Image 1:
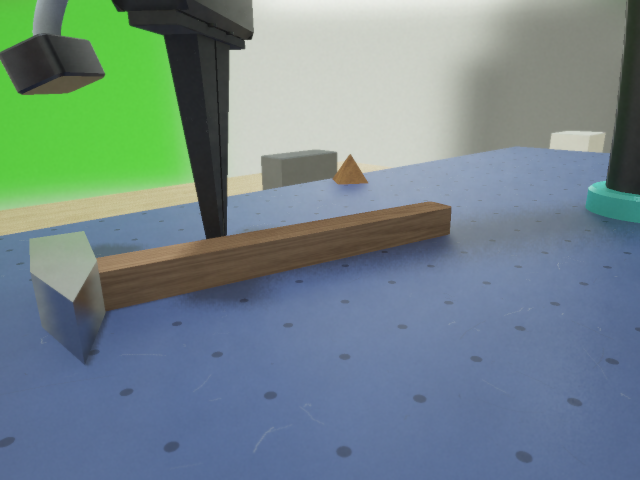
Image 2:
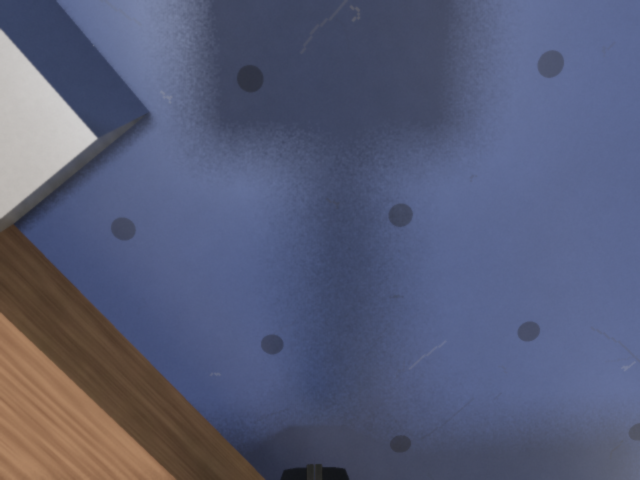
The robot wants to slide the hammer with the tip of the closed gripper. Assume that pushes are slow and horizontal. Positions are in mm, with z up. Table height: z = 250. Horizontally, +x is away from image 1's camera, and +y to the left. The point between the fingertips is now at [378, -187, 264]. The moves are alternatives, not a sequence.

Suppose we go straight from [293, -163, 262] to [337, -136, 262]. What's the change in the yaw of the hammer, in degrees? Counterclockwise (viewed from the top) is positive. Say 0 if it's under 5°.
17

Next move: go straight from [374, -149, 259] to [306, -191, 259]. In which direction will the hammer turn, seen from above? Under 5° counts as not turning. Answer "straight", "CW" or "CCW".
CW

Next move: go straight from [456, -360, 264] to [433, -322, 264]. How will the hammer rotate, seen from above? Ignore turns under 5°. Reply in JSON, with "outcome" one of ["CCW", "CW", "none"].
{"outcome": "none"}

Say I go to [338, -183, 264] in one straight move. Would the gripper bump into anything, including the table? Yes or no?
Yes

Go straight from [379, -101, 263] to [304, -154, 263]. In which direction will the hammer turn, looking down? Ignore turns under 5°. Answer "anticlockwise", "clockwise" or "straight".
straight

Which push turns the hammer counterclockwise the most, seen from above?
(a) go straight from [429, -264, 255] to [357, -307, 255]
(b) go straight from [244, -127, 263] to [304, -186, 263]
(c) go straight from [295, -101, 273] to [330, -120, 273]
(b)
